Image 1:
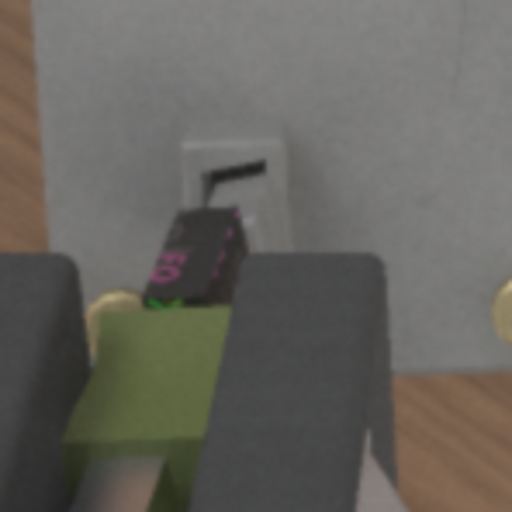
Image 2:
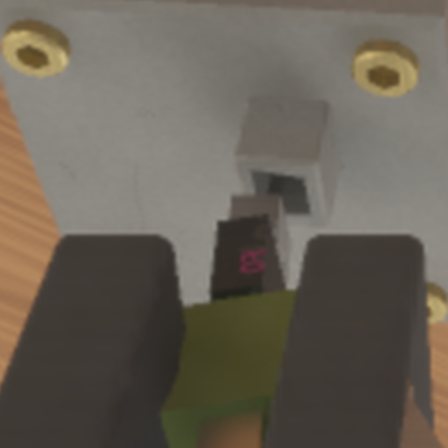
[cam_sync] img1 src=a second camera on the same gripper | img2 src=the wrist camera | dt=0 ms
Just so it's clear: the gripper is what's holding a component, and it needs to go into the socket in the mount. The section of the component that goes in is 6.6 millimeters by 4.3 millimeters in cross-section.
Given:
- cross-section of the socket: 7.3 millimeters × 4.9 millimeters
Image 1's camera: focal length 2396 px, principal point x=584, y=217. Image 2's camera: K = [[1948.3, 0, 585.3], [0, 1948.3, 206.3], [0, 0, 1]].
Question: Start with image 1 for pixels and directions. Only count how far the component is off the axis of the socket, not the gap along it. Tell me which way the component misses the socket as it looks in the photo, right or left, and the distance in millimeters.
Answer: Right, 1 millimeter

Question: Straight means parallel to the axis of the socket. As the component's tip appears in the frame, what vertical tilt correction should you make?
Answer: Tip tilted down

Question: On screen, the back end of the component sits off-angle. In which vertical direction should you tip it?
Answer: Up

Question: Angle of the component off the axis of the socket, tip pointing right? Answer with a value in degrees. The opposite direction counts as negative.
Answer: 10.0

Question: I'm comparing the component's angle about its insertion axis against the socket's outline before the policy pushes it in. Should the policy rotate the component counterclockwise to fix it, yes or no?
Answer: No.

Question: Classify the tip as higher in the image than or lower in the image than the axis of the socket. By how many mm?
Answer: 0 mm
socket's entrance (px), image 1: x=236, y=207
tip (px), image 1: x=252, y=209
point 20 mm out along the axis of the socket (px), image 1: x=220, y=278
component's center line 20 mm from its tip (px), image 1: x=191, y=374
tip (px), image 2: x=262, y=219
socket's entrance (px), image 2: x=281, y=195
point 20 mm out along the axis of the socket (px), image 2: x=239, y=377
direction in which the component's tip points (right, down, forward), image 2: [-0.09, -0.54, 0.84]
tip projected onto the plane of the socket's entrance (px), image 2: x=267, y=197
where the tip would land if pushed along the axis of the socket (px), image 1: x=253, y=201
